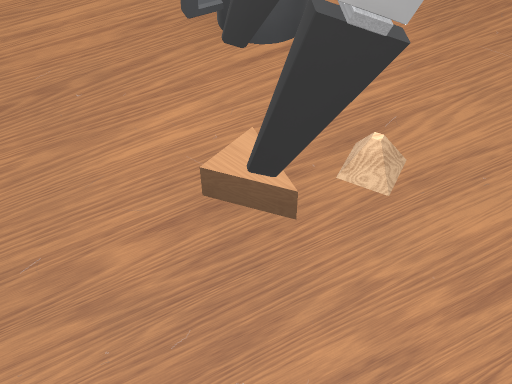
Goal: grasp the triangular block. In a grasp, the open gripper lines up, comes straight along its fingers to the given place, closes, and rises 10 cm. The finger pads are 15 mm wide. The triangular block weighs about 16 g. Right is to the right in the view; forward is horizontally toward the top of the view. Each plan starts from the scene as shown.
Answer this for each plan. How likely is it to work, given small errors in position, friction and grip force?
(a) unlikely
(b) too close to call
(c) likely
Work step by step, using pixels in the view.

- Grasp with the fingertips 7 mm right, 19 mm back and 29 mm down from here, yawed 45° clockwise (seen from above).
Open fingertips: [197, 224] and [309, 115]
Their height above the table: 25 mm
Way in: clear.
The fingers overlap it by 2 mm from their tips.
They meet a corner or a slope.
That's too steep for friction to hold.
Answer: a

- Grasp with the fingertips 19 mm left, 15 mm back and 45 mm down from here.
Open fingertips: [204, 120] and [223, 250]
Their height above the table: 9 mm
Way in: clear.
The fingers overlap it by 20 mm from their tips.
They meet a corner or a slope.
That's too steep for friction to hold.
Answer: a

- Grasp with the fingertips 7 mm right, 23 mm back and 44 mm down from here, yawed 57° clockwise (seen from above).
Open fingertips: [186, 237] and [321, 147]
Their height above the table: 10 mm
Way in: clear.
The fingers overlap it by 19 mm from their tips.
Width at the pads: 25 mm
Once gripped, the pads press on it about 25° from head-on.
Weight: about 16 g
Center of mass: [249, 175]
The pads can hold that.
Answer: c
